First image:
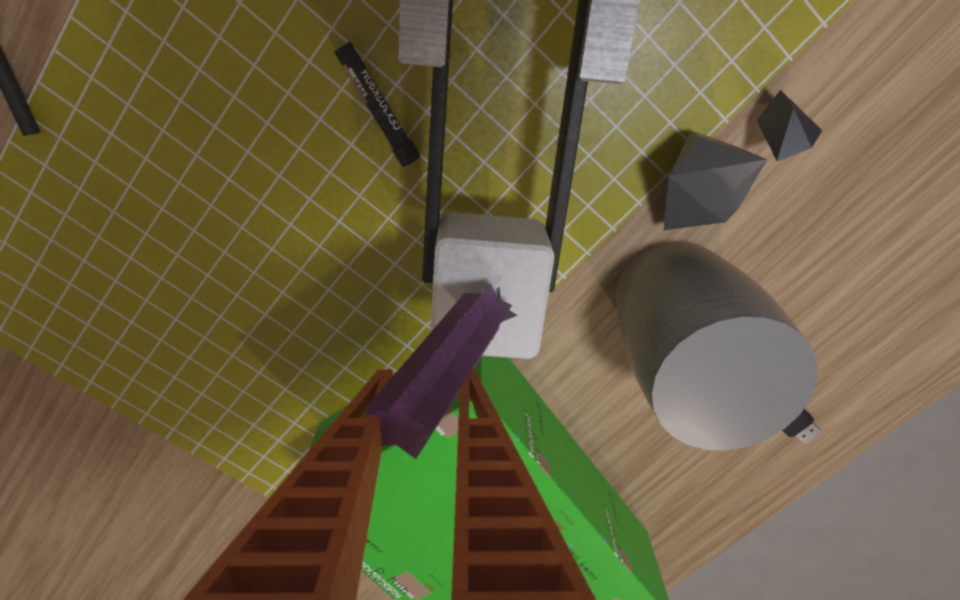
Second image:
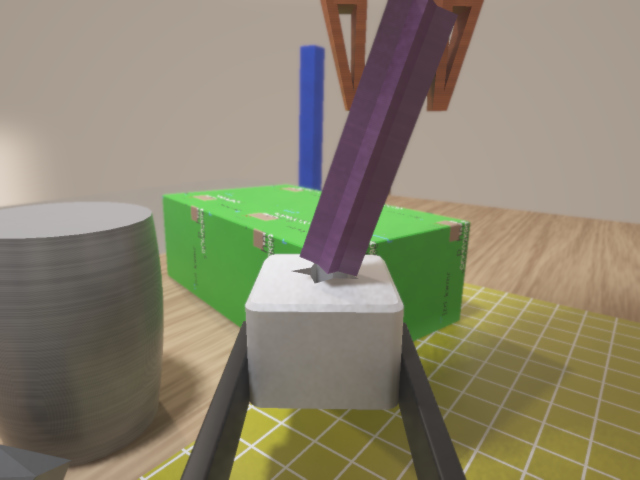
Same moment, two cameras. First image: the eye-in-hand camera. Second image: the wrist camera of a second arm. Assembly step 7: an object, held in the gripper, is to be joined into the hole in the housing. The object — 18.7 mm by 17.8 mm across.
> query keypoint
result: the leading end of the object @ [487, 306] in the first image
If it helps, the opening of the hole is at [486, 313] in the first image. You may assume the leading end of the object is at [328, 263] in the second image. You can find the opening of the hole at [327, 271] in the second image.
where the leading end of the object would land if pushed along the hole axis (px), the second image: [328, 276]
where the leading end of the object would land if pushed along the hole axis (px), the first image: [487, 300]

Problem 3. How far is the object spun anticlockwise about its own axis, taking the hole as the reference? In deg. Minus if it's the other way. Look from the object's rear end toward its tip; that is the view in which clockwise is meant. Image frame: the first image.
16.4

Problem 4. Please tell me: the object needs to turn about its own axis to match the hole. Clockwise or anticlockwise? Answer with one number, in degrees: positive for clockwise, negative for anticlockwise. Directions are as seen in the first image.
16.4
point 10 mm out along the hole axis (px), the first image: [487, 325]
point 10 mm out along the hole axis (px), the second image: [327, 241]

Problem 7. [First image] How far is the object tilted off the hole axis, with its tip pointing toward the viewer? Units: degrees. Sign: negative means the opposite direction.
-3.3
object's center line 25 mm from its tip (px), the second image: [355, 188]

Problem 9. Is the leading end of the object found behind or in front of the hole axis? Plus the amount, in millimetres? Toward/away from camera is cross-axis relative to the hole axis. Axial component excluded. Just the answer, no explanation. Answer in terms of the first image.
in front, 5.2 mm

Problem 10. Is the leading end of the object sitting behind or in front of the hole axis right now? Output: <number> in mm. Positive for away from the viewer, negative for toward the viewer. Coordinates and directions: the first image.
-5.2

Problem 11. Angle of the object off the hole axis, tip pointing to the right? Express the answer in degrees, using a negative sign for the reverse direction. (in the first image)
18.4

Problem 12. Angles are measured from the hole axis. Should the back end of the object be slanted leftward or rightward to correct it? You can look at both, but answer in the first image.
It should be slanted rightward.
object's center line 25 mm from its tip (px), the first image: [465, 336]
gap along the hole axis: 4.3 mm

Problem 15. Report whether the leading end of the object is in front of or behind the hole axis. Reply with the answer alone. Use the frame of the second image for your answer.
in front

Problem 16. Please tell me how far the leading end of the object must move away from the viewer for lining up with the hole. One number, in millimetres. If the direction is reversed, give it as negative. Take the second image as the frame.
5.2
